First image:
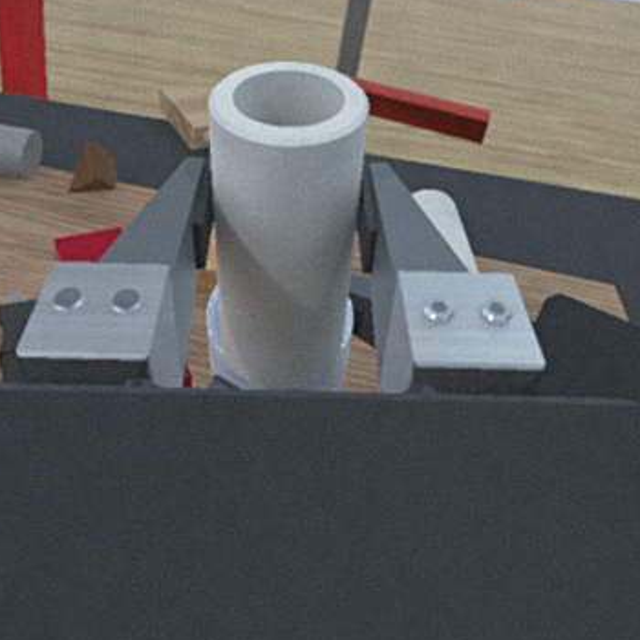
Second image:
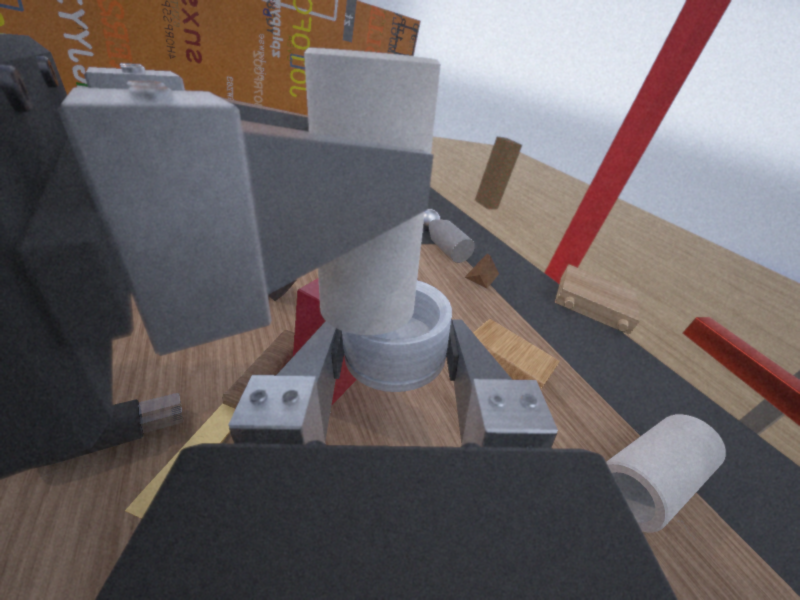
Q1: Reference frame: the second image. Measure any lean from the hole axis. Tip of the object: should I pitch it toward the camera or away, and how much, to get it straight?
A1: Away, 2°

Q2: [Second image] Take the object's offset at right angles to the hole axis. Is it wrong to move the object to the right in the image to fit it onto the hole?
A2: No

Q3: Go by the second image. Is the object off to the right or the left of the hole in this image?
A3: The left

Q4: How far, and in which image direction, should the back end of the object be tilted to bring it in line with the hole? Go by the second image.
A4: 3° to the left

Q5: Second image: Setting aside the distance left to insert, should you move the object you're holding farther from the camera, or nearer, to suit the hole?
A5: Farther
